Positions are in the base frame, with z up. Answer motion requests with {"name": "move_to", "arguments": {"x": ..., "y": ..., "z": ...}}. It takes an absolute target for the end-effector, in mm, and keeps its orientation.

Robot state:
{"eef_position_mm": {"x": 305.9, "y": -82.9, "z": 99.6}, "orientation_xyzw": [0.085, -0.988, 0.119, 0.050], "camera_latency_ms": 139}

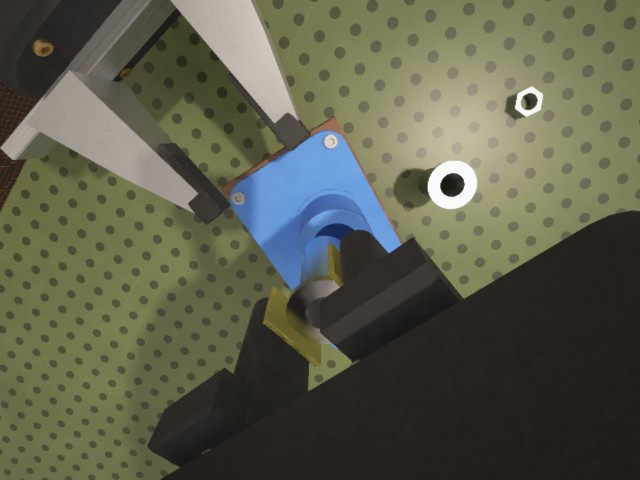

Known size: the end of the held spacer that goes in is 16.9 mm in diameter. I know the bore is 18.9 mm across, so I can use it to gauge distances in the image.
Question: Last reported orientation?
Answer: [0.085, -0.988, 0.119, 0.050]
